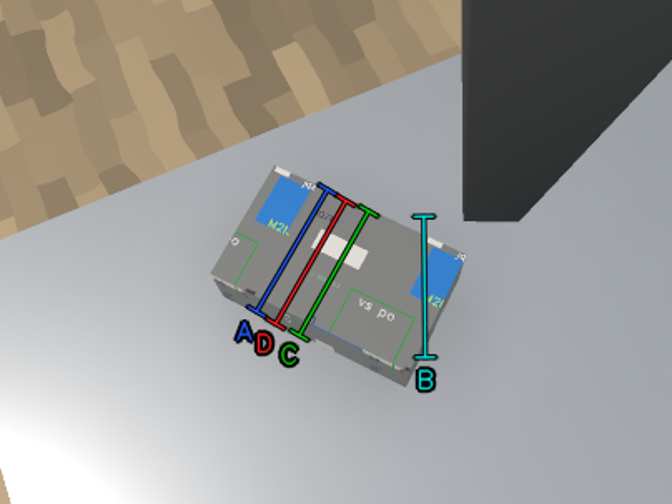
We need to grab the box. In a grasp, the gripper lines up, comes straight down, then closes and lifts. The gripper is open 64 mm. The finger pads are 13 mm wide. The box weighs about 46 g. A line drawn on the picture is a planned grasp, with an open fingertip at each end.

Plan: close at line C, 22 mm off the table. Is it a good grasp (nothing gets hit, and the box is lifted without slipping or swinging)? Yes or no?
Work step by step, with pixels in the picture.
Open fingertips: [299, 335] and [368, 211]
Way in: clear.
The fingers overlap it by 13 mm from their tips.
Width at the pads: 55 mm
Once gripped, the pads press on it head-on.
Weight: about 46 g
Center of mass: [340, 276], 3 mm horizontally from the middle of where it's gripped
The pads can hold that.
Answer: Yes
